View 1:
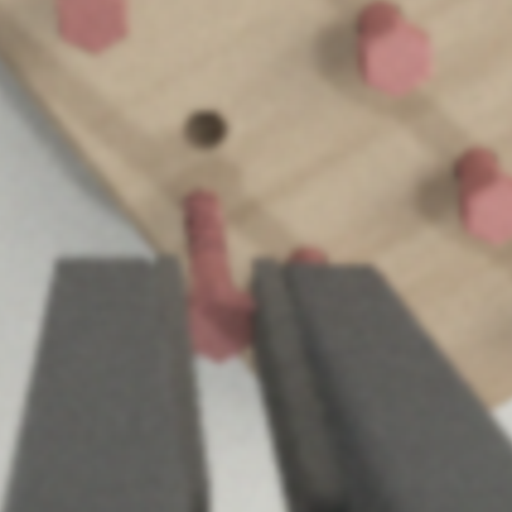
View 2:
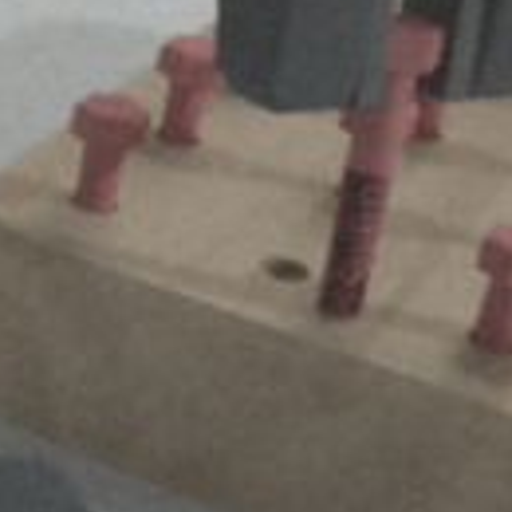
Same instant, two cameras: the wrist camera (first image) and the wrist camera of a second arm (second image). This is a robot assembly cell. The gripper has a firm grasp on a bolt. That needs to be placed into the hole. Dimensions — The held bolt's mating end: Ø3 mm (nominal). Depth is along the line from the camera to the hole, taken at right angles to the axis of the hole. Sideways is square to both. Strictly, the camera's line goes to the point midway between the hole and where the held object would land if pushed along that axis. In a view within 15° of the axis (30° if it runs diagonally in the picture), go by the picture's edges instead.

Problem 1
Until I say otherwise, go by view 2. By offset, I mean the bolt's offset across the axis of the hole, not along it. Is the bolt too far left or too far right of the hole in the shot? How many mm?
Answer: Right, 4.0 mm

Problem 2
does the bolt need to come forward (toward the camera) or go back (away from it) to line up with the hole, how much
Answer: back, 4.7 mm

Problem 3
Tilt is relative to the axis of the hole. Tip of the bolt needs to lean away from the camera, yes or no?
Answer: Yes

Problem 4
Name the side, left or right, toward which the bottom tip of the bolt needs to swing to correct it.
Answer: left
